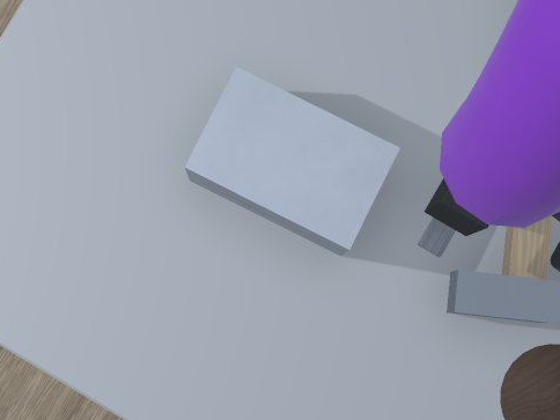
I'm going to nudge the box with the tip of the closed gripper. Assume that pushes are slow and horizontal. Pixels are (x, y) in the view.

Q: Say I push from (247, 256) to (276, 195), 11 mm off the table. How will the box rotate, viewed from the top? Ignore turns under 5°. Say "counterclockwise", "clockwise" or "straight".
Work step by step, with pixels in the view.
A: In the view, it goes mostly up.
The center of mass is at (290, 165). Projected to the push's height, it's at (289, 169).
The push's line passes through the center of mass.
Pushing up, through the center of mass, slides it with almost no turn.
Answer: straight
